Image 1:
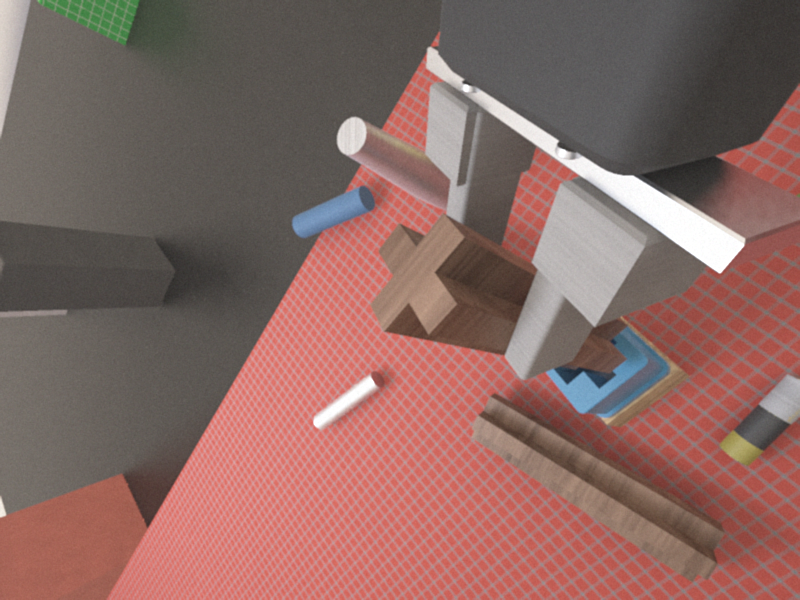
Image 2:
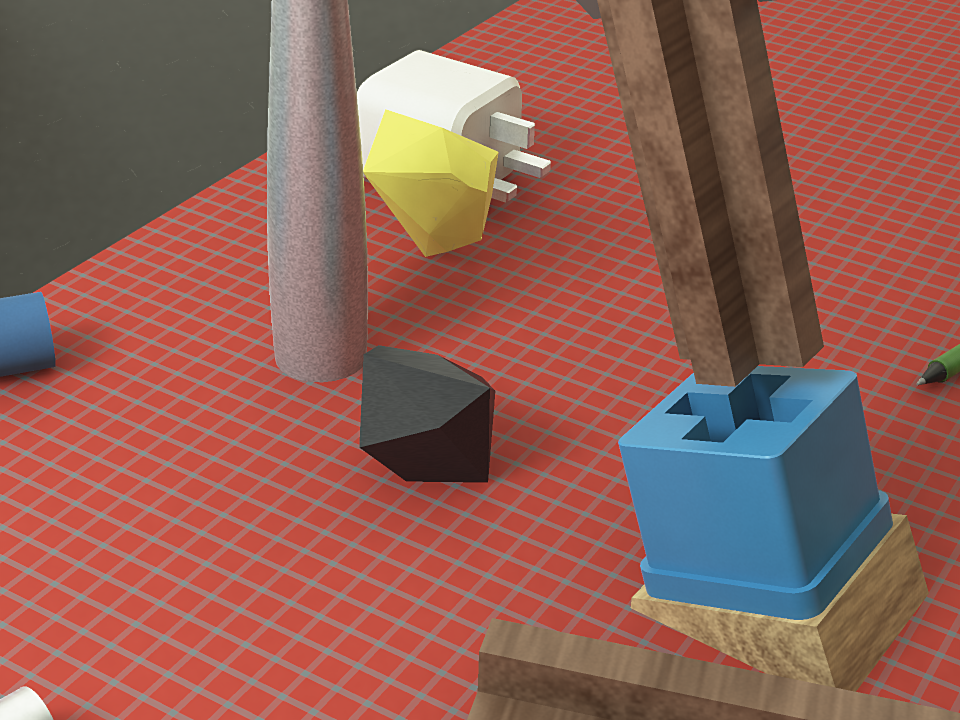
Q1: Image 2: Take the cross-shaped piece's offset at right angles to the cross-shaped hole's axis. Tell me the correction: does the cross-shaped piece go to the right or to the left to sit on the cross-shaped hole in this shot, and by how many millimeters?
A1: To the left, 5.6 millimeters

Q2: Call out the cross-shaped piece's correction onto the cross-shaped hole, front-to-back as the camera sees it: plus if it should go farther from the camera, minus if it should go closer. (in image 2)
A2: -8.9 mm

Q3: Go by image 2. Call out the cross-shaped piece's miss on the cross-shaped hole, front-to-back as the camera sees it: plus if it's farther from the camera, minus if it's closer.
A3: +8.9 mm
